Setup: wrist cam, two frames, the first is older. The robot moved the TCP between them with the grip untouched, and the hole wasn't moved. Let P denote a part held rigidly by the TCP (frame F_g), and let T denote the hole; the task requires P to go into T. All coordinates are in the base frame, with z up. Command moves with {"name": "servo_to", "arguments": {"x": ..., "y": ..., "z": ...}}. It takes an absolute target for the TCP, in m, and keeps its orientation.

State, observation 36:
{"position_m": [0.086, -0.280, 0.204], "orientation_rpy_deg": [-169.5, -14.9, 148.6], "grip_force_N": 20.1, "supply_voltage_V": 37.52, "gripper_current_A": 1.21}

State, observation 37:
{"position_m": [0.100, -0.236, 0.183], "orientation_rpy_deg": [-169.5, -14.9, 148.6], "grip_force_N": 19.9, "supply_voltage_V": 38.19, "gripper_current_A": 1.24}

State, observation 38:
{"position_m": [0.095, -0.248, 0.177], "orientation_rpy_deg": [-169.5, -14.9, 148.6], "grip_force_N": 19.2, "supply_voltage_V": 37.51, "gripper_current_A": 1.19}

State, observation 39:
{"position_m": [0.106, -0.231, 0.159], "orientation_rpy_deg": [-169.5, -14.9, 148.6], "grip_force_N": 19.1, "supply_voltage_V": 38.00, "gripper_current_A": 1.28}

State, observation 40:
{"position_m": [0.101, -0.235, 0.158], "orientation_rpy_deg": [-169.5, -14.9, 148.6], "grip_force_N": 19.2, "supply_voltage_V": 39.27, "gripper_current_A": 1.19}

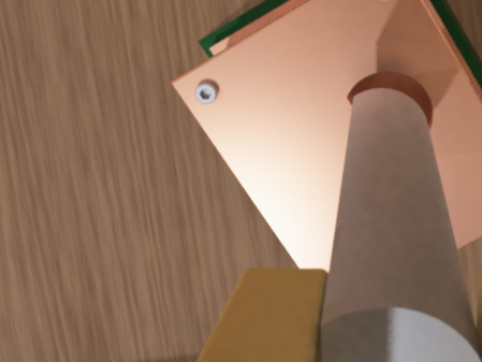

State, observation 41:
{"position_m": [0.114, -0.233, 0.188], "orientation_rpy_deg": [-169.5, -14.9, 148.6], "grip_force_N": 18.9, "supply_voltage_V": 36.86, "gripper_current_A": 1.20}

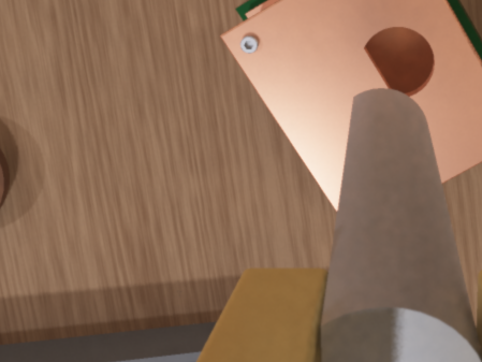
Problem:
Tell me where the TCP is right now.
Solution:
[0.114, -0.233, 0.188]

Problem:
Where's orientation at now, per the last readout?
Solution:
[-169.5, -14.9, 148.6]
